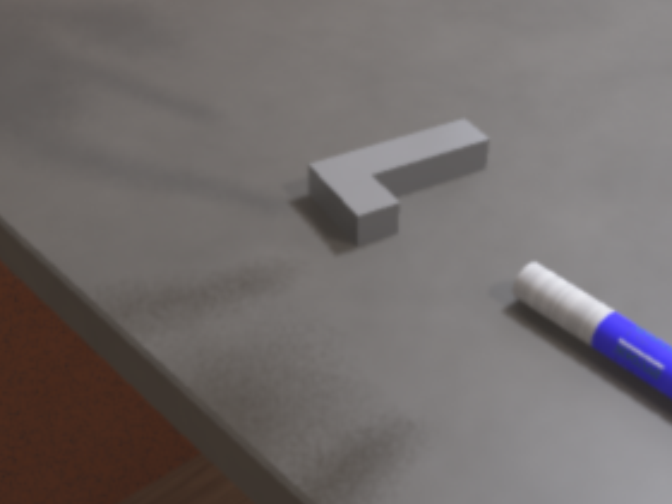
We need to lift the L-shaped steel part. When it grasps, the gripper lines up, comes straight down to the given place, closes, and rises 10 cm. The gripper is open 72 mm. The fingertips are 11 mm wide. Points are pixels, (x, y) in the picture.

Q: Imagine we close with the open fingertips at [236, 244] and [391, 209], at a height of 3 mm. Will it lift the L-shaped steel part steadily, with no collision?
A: Yes
